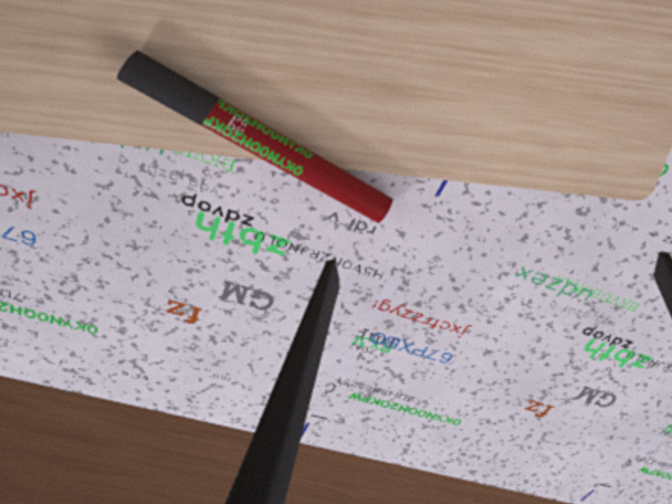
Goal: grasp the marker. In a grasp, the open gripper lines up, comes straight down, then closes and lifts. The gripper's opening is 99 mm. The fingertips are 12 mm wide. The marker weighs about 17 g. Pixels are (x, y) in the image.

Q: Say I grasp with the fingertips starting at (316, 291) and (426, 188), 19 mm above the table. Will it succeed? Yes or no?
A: No
